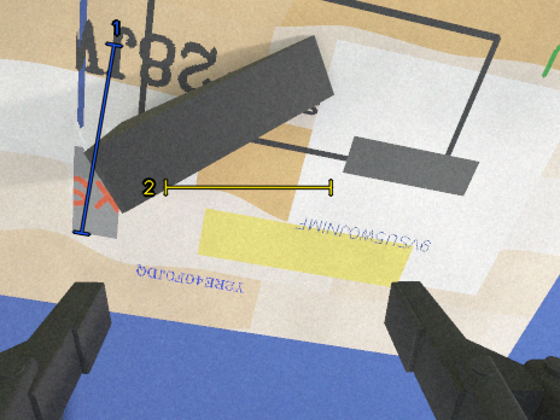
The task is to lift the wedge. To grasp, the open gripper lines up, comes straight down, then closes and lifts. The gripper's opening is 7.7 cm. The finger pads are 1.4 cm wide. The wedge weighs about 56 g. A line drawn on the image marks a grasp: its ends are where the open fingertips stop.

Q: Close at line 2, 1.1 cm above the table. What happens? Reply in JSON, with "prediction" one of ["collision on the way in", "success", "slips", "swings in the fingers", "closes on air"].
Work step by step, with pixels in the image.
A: Open fingertips: (165, 187) and (330, 187)
Way in: a finger hits the wedge at (127, 211).
Answer: {"prediction": "collision on the way in"}
